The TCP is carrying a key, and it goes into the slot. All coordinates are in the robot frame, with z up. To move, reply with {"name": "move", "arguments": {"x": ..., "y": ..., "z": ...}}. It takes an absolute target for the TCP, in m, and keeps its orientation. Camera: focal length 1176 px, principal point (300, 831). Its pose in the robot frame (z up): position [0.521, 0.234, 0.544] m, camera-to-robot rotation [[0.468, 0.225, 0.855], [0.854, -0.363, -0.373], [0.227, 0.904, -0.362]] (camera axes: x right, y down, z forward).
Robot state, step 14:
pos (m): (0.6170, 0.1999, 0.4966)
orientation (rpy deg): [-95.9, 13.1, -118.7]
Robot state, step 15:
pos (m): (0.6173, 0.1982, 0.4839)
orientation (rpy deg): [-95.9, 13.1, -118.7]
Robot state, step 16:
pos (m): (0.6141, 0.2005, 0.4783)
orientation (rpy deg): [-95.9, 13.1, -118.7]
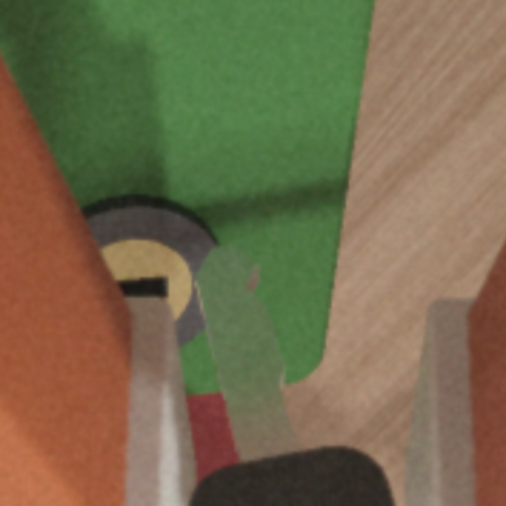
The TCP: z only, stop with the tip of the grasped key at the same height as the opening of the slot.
{"name": "move", "arguments": {"x": 0.6141, "y": 0.2005, "z": 0.4746}}
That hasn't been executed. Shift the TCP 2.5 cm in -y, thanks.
{"name": "move", "arguments": {"x": 0.6141, "y": 0.1755, "z": 0.4783}}
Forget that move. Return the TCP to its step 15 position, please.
{"name": "move", "arguments": {"x": 0.6173, "y": 0.1982, "z": 0.4839}}
